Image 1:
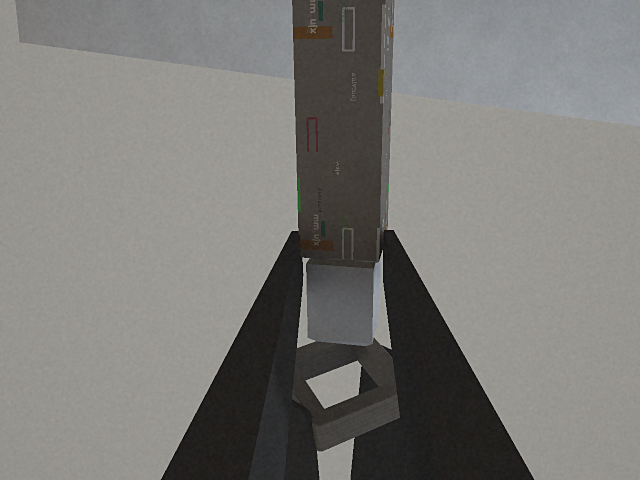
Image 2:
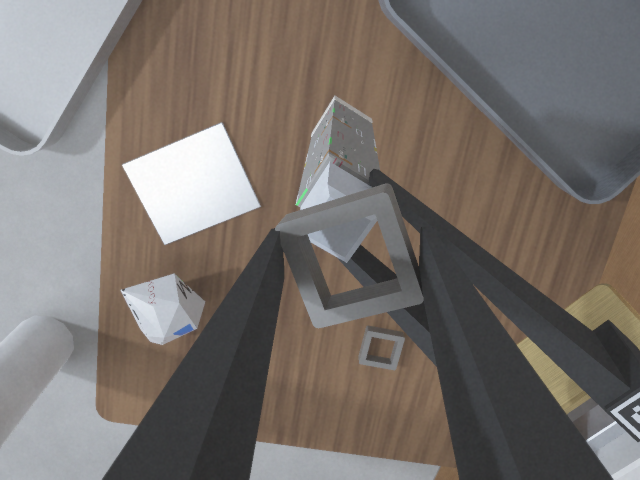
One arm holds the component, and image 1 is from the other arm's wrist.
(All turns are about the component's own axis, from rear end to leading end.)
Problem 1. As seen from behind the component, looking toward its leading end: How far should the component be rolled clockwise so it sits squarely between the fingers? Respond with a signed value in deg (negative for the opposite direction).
+19
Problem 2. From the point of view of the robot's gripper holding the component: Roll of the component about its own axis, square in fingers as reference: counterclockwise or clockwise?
counterclockwise
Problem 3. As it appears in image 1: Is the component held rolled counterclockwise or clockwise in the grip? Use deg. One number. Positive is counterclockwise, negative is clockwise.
-19
